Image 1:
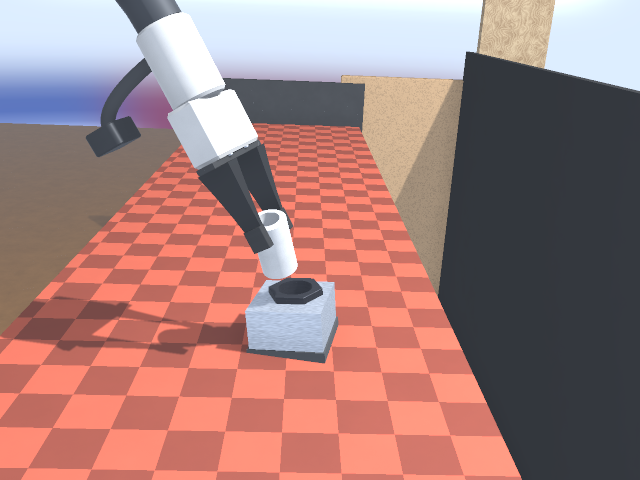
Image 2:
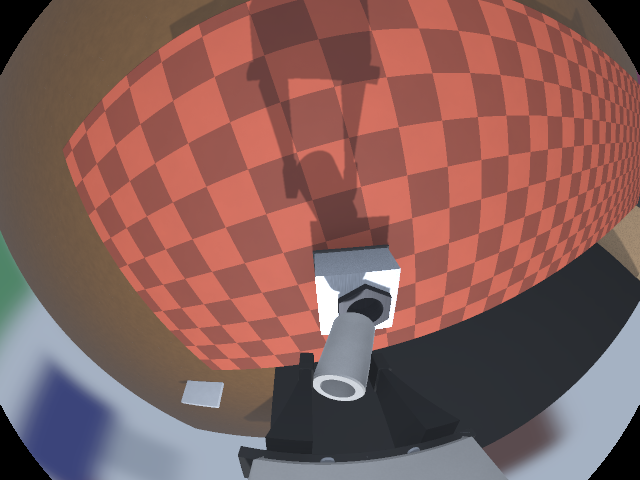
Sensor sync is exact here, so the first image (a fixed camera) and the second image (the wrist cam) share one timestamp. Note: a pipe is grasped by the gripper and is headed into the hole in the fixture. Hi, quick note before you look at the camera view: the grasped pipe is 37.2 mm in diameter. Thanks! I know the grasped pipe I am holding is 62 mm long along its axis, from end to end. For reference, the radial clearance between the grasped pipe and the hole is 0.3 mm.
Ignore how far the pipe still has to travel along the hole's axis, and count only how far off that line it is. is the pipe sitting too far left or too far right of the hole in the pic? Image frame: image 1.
too far left

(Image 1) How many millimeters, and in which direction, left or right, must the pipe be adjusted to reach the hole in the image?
14 mm, right

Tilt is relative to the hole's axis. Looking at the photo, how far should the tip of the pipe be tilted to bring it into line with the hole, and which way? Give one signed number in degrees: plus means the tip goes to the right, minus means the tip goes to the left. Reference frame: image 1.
-8°

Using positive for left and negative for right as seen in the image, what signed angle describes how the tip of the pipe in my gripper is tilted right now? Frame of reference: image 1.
-8°

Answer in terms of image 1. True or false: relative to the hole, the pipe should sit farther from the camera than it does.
True

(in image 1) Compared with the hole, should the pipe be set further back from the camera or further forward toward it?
Further back

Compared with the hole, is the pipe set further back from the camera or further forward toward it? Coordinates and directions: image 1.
Further forward

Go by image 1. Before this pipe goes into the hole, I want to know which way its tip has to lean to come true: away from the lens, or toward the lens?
Toward the lens

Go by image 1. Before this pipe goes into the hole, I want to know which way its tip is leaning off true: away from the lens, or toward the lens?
Away from the lens

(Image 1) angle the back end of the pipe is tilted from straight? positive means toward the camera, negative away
+16°
